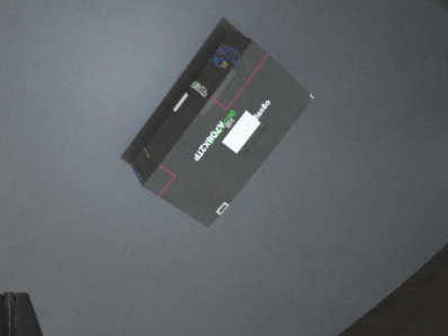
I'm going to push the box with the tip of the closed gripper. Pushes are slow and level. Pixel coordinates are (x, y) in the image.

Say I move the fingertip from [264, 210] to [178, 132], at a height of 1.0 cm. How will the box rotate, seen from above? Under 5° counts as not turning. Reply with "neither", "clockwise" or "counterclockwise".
clockwise
